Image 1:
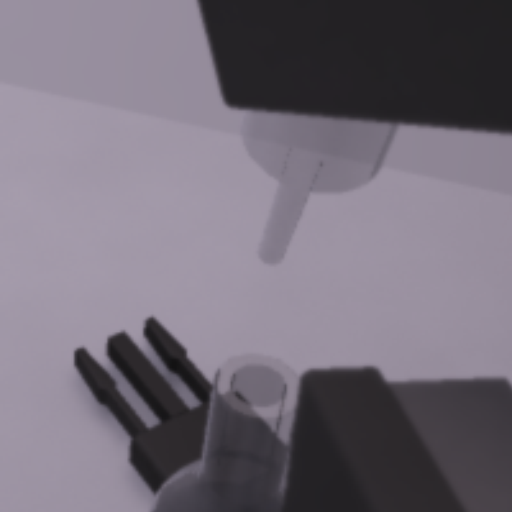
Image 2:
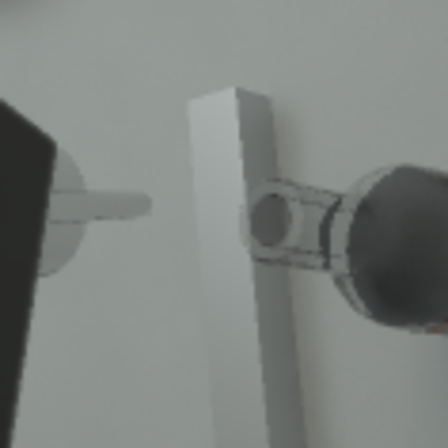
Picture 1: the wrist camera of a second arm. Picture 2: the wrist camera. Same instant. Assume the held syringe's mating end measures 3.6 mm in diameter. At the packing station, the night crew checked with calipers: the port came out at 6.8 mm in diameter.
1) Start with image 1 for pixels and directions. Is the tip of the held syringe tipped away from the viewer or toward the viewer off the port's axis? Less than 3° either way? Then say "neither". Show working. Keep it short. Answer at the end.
If it were straight, the held syringe would be seen about 46° from end-on
It's seen about 40° from end-on
Its back end leans 46 - 40 = 6° toward the viewer, so its tip points away from the viewer
Answer: away
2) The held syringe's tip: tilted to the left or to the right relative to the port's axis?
left
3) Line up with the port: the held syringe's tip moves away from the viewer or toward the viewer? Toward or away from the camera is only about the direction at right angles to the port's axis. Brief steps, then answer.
Image 1: tip at (270, 254), port at (258, 385)
Image 2: tip at (142, 204), port at (270, 220)
Let g be the gap along the axis, d the offset away from image 1's camera, and s the offset to the right in image 1
s ≈ -1.4 mm
In image 1 it looks 14.5 mm out along the axis: 0.65 g + 0.76 d = 14.5
In image 2 it looks 1.0 mm across the axis (down is positive): -0.98 d + 0.18 s = 1.0
Solving: g = 23.8 mm, d = -1.3 mm
Answer: away
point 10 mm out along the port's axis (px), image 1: (268, 331)
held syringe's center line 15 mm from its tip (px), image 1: (302, 167)
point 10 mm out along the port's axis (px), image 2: (224, 211)
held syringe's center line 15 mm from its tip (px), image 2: (62, 207)
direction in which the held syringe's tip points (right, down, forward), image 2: [0.56, 0.16, 0.82]
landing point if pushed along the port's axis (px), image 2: (259, 226)
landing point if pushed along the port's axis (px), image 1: (246, 390)
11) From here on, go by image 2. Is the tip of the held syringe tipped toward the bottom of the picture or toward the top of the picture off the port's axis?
up
